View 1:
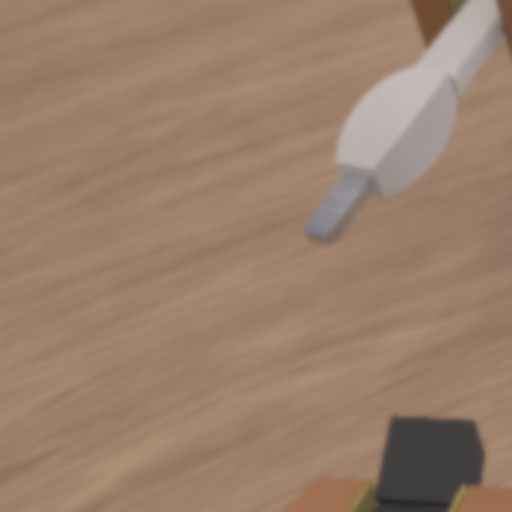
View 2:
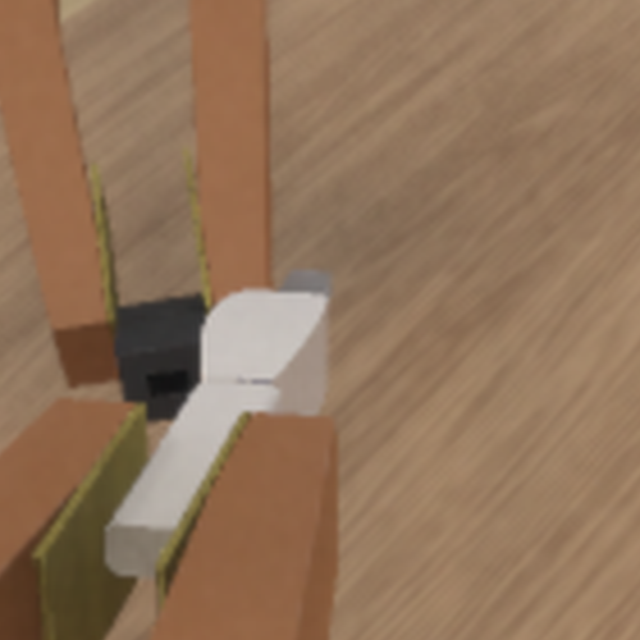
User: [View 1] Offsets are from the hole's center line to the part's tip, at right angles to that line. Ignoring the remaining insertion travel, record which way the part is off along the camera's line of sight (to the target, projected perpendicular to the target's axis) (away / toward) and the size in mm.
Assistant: Toward, 11 mm
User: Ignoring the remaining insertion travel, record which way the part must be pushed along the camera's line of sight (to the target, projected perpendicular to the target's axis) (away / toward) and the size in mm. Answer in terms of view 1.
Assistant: Away, 11 mm
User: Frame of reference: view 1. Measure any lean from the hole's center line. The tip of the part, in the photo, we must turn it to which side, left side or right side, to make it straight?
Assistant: right
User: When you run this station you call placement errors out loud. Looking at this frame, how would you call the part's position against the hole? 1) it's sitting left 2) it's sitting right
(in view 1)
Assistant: 1
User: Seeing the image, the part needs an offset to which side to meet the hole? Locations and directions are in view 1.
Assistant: The right
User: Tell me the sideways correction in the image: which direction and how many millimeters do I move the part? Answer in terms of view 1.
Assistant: Right, 28 mm
